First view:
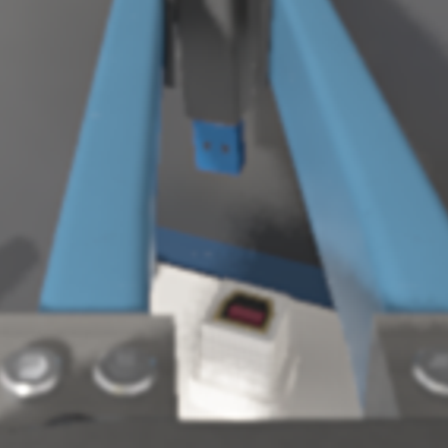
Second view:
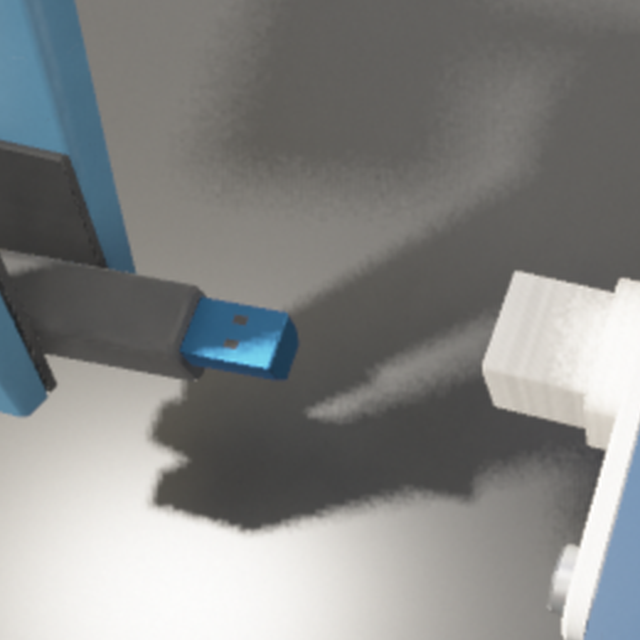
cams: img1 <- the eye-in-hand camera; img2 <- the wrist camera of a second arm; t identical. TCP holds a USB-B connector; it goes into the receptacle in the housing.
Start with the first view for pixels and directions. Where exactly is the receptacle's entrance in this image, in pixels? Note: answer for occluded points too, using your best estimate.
(246, 310)
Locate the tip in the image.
(224, 161)
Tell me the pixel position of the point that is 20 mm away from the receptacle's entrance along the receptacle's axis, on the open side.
(250, 224)
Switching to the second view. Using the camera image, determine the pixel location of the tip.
(286, 351)
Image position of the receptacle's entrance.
(505, 340)
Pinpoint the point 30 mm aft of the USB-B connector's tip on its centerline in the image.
(67, 310)
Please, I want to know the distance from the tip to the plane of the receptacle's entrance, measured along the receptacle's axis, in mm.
28.7 mm
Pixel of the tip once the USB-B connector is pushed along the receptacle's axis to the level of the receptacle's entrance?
(494, 401)
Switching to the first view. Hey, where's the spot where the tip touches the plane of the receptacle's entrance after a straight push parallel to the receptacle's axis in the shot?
(220, 285)
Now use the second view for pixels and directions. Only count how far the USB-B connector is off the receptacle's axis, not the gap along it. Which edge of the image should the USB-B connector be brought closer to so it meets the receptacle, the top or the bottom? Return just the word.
top
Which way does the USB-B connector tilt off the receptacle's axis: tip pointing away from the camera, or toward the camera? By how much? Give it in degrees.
Away, 4 degrees
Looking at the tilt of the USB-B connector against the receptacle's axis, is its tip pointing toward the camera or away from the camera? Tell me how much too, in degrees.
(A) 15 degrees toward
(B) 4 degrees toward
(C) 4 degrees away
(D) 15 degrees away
C
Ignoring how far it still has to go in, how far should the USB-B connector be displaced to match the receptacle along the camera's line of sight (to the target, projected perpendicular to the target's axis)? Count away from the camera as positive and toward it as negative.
-2.0 mm
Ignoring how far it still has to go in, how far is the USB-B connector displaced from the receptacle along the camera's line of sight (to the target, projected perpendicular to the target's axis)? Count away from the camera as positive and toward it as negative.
+2.0 mm
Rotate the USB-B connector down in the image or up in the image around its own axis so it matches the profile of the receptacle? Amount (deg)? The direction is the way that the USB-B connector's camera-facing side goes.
Up, 1 degree
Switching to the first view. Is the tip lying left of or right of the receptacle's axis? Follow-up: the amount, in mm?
Left, 5.1 mm
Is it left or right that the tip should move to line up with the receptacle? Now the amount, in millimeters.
Right, 5.1 mm
